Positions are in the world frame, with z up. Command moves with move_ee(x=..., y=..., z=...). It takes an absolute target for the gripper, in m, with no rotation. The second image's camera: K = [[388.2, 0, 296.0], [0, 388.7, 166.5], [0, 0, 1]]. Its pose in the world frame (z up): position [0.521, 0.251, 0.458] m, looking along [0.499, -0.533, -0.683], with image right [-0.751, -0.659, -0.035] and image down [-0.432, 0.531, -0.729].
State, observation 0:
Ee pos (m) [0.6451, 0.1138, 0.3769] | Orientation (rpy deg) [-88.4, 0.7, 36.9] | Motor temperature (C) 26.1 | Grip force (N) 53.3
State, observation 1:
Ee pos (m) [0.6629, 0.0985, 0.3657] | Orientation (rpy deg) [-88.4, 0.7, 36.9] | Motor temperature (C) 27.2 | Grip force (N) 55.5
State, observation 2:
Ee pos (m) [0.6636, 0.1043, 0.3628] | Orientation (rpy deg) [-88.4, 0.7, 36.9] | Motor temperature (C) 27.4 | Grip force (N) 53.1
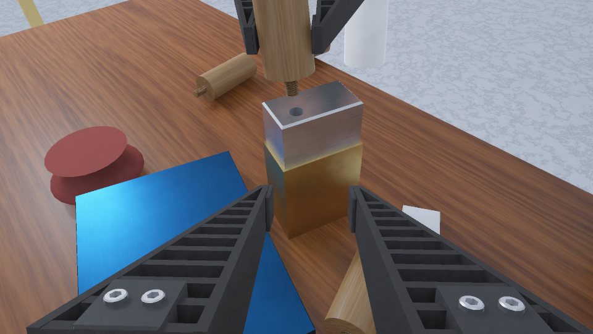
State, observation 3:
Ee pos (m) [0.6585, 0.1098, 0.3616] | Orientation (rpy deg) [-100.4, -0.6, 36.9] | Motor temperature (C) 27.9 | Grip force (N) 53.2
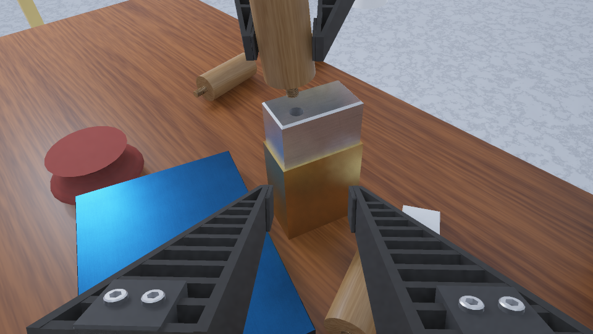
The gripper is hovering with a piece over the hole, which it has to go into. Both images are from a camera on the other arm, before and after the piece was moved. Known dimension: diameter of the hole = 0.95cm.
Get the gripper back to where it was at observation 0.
move_ee(x=0.6451, y=0.1138, z=0.3769)

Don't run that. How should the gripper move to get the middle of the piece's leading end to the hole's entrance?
move_ee(x=0.6537, y=0.1122, z=0.3522)

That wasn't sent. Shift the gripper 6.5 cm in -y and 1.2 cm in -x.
move_ee(x=0.6465, y=0.0448, z=0.3616)
